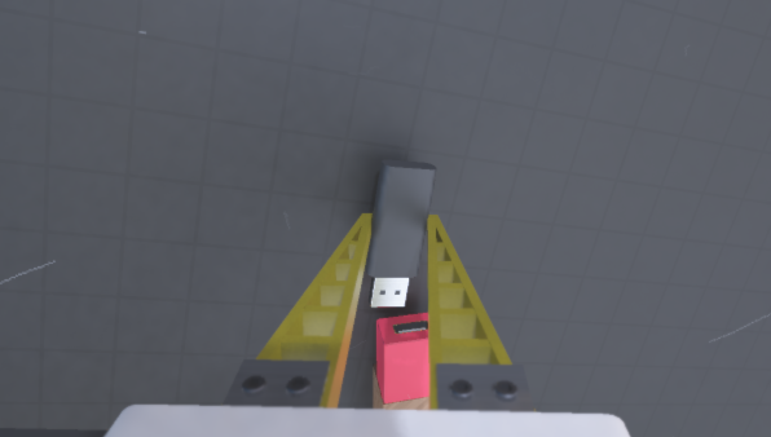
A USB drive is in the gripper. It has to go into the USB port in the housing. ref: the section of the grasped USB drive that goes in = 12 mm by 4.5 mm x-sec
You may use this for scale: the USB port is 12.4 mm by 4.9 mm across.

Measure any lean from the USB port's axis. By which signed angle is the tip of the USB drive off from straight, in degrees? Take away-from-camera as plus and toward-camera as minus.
-3°
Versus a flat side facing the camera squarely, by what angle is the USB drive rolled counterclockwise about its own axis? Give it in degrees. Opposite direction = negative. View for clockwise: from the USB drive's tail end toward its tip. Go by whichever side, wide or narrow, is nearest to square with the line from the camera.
+19
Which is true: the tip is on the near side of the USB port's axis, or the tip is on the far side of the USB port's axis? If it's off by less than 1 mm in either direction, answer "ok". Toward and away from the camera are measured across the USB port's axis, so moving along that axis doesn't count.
ok
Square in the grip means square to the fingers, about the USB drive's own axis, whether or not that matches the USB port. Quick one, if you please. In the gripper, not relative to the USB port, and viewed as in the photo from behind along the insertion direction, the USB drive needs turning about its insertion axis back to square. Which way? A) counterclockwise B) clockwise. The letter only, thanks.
B
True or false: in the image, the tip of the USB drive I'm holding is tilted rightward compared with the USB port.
False
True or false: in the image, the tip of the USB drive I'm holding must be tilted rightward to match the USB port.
True
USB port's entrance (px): [411, 327]
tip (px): [386, 303]
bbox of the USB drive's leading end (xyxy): [367, 300, 404, 307]
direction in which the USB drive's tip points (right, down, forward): [-0.16, 0.94, 0.28]
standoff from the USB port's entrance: 10 mm
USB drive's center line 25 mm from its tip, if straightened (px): [385, 238]
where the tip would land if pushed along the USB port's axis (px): [386, 327]
